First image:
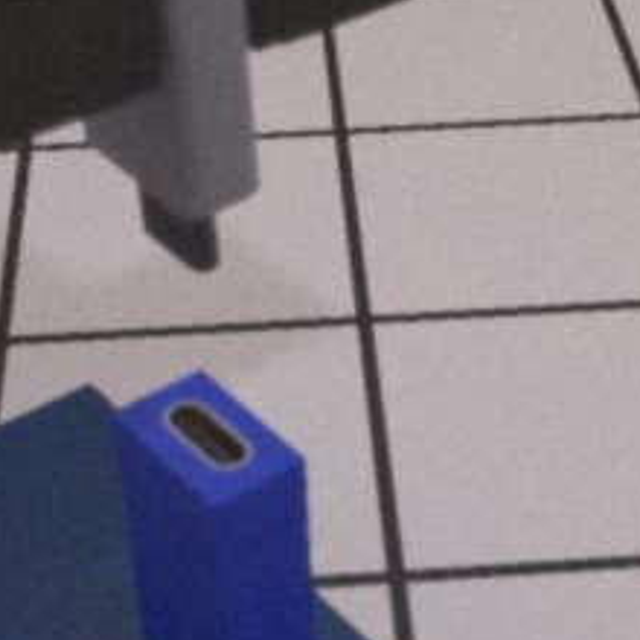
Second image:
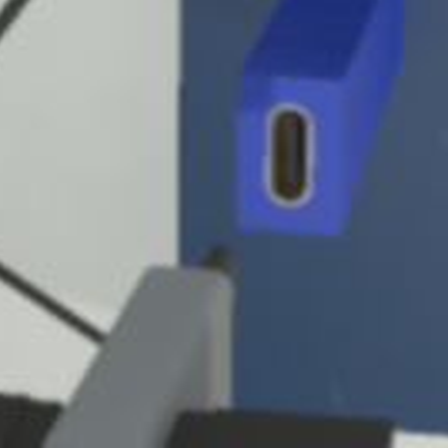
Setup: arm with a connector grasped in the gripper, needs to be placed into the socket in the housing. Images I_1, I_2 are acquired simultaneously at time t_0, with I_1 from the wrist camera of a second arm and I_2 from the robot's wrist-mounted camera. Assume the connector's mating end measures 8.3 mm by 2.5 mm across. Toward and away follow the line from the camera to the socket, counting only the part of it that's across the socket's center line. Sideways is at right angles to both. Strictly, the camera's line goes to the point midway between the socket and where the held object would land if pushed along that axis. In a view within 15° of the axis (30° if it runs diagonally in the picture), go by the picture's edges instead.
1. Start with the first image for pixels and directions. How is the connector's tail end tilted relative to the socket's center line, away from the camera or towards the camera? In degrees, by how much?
Towards, 1°
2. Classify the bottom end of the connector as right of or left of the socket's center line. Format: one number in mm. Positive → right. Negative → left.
-1
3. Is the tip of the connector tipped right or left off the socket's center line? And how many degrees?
Right, 1°
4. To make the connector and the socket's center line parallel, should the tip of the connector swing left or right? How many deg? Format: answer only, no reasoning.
Left, 1°
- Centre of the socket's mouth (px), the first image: [207, 434]
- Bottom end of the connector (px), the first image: [181, 247]
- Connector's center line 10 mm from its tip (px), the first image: [166, 131]
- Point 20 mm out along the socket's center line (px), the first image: [187, 228]
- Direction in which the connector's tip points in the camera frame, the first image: [0.04, 0.74, 0.67]
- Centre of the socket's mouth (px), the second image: [289, 155]
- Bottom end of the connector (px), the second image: [220, 292]
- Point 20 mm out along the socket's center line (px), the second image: [223, 305]
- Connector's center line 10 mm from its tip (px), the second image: [174, 385]
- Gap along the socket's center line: 19 mm
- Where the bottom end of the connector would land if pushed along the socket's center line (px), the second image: [282, 155]
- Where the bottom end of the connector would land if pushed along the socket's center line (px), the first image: [200, 438]
